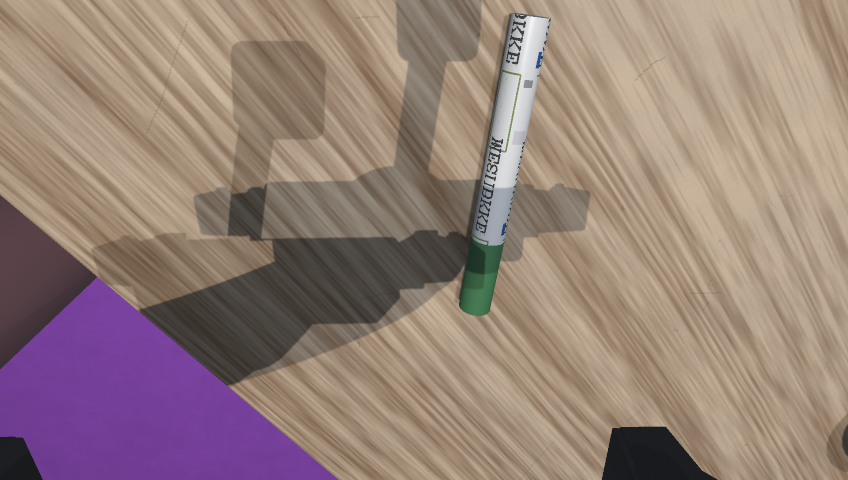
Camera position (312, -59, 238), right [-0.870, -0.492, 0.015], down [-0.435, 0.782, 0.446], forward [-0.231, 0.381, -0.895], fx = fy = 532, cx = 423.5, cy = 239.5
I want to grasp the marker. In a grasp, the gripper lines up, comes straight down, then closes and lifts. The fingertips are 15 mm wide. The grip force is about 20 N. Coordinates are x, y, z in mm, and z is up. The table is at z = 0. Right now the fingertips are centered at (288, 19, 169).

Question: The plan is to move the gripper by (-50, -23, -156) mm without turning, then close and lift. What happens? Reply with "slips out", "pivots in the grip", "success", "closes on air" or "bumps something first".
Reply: slips out

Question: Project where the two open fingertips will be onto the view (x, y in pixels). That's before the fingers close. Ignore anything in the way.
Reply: (383, 185) and (613, 183)
